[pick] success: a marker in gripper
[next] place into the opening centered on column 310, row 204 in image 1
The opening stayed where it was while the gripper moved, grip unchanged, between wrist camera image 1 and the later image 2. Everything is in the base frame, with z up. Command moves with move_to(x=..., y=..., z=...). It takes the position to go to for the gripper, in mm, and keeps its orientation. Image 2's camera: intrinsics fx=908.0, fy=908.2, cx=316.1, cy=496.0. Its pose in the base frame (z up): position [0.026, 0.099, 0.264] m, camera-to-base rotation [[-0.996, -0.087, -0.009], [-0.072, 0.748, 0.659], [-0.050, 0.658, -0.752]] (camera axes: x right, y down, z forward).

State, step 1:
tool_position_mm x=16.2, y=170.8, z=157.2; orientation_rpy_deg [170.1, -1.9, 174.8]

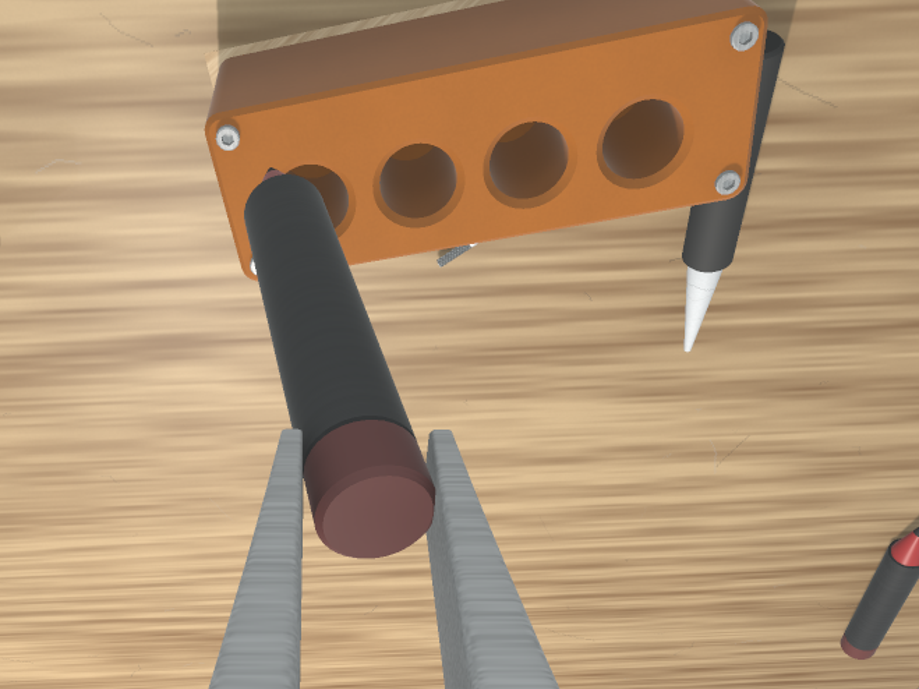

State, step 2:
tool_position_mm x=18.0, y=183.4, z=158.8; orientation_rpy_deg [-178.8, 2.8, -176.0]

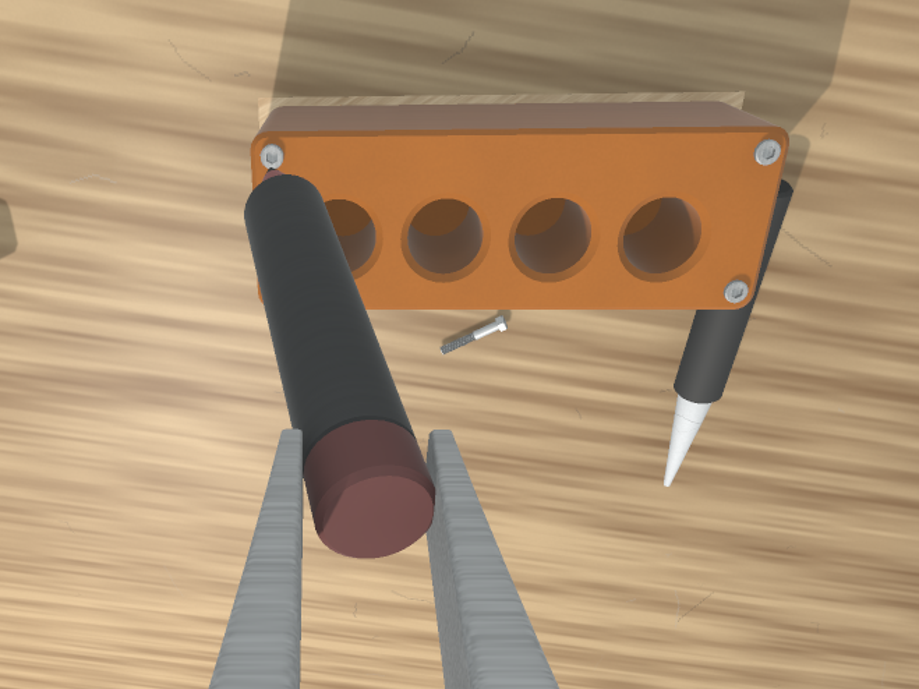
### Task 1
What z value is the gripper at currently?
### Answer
158.8
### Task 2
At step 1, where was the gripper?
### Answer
x=16.2, y=170.8, z=157.2
